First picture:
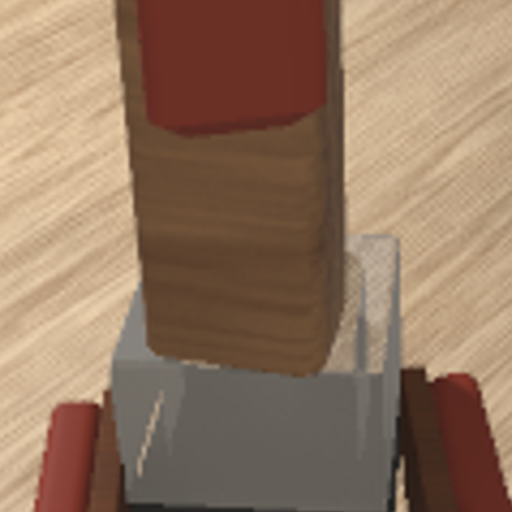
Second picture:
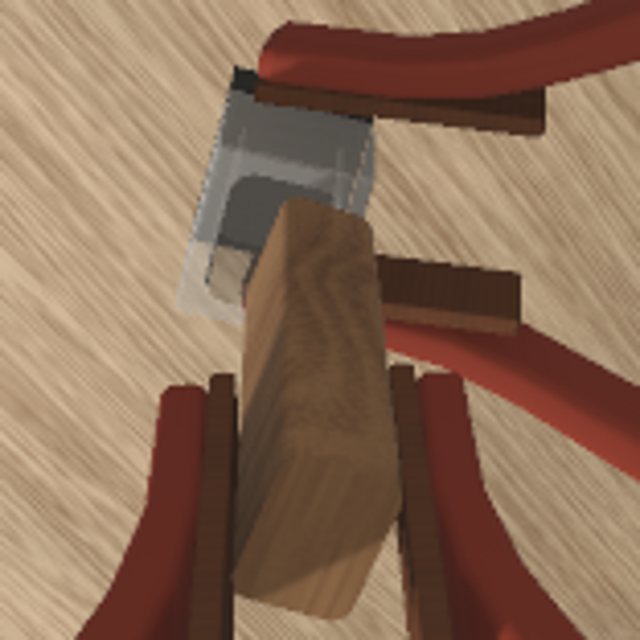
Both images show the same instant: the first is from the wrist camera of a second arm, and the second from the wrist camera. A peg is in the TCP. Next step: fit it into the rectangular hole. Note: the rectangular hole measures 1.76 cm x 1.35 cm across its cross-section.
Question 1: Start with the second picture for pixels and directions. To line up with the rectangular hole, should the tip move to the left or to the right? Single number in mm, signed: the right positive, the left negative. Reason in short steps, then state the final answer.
Tip at (309, 262), rectangular hole at (273, 247)
Gap along the axis ≈ 1.0 mm
Pushed straight in, it lands at (309, 257)
Its miss has a component of 37.0 px to the right
Scale that way ≈ 8.44 px/mm
Offset = 37.0 / 8.44 = 4.4 mm
=> -4.4
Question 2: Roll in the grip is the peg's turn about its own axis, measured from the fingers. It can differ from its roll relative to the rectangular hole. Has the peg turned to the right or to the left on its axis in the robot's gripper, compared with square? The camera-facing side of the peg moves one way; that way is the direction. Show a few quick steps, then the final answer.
Across its tip, its midline runs from (264, 248) to (353, 276)
Square in the fingers, that would run from (261, 264) to (357, 260)
So it's rolled about 23° to the right
=> Right
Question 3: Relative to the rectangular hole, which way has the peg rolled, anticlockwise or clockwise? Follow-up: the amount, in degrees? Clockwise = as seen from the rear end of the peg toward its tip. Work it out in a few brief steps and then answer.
Across its tip, its midline runs from (264, 248) to (353, 276)
Matched to the rectangular hole, that would run from (262, 252) to (355, 272)
So it's rolled about 6° clockwise
=> Clockwise, 6°
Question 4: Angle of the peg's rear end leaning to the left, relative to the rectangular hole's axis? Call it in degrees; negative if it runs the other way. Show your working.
Tip at (309, 262)
30 mm back along its center line: (313, 419)
If it were straight, that would be at (299, 423)
The difference has a component of 14.2 px to the right
At about 10.18 px/mm, that's 14.2 / 10.18 = 1.4 mm
Its rear end leans asin(1.4 / 30) = 3° that way, so its tip points to the left
=> -3
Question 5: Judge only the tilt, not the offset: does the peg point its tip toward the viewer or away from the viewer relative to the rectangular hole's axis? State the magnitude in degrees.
Away, 1°
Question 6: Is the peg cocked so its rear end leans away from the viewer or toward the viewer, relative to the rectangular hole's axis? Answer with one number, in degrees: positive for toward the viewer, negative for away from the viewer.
1
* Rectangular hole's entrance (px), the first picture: (261, 294)
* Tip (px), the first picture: (248, 319)
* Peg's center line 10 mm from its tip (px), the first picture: (243, 225)
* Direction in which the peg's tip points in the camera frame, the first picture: [0.00, 0.89, 0.47]
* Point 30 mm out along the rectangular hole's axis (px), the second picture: (255, 405)
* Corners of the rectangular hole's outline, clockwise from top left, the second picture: (235, 169), (347, 196), (309, 321), (200, 297)
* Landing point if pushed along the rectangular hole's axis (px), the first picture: (249, 328)
